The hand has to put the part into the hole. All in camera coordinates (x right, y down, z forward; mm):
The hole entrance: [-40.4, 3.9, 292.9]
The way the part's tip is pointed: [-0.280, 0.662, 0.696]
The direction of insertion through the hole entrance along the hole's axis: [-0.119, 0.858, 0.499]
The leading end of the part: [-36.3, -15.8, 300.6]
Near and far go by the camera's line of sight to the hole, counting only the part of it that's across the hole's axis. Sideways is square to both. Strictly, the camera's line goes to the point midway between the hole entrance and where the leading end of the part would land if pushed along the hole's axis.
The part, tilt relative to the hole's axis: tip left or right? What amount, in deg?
Left, 8.4°
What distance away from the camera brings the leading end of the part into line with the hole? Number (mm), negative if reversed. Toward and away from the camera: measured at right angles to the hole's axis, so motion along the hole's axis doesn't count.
-16.3
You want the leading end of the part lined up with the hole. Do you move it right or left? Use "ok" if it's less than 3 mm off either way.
Left
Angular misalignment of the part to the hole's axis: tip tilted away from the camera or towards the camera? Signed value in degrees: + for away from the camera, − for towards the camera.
16.5
